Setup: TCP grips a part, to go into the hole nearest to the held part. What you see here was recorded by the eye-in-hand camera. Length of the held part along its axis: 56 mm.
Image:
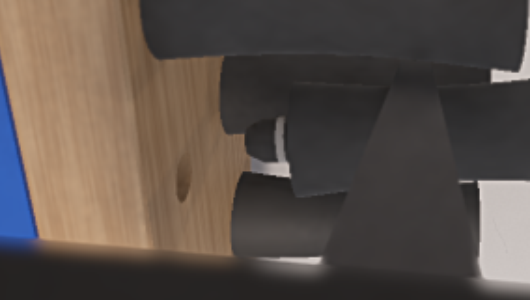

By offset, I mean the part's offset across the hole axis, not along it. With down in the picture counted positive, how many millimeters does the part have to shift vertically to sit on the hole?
6.0 mm
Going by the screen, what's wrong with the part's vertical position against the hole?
It's high
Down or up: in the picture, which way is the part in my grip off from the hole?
up
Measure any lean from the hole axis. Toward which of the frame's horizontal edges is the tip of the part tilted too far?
Toward the bottom edge
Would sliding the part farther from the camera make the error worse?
Yes
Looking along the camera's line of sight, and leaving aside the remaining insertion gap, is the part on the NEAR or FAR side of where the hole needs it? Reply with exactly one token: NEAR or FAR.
FAR
